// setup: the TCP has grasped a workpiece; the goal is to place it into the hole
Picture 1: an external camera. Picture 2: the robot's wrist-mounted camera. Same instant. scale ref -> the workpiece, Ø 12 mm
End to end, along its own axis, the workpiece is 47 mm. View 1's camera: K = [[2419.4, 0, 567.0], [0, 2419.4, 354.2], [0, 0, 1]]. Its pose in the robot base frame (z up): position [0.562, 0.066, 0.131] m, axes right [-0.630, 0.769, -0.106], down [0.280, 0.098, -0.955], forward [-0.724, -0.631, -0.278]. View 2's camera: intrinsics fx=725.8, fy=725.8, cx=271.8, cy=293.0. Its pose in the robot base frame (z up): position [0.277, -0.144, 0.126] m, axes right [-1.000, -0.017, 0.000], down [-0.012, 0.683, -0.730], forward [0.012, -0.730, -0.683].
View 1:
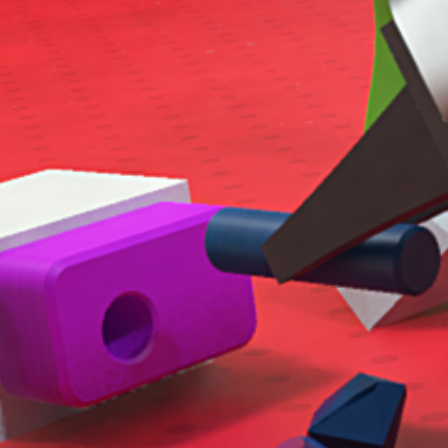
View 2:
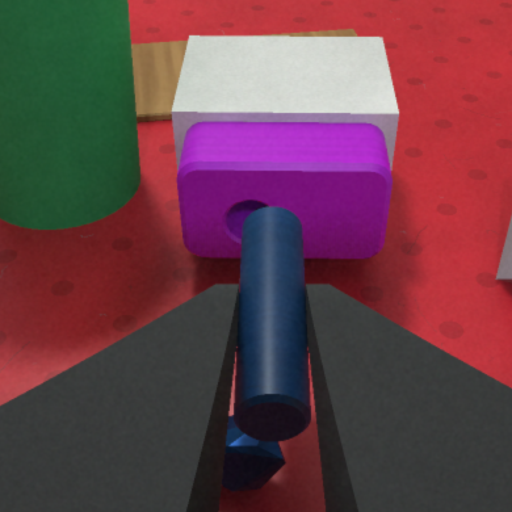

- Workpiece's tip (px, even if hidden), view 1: (225, 239)
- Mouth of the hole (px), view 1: (130, 327)
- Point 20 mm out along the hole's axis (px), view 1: (202, 337)
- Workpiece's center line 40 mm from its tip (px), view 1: (389, 257)
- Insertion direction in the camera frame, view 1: [-0.77, -0.10, 0.63]
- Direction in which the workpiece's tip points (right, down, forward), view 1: [-0.78, -0.11, 0.61]
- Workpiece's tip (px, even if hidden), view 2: (272, 227)
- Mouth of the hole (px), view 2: (251, 223)
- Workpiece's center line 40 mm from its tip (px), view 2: (272, 385)
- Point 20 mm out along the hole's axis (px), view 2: (247, 279)
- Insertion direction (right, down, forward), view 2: [0.02, -0.68, 0.73]
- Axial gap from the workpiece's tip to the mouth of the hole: 24.0 mm
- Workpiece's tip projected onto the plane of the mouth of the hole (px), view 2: (274, 161)
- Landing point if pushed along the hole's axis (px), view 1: (138, 230)
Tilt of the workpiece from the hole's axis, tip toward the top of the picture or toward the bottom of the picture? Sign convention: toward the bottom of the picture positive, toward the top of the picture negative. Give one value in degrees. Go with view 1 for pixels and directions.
0
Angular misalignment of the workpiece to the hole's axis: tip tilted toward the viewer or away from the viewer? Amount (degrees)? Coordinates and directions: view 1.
Toward, 1 degree
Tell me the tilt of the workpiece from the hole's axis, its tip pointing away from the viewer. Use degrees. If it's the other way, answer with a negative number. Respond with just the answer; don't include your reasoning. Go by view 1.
-1
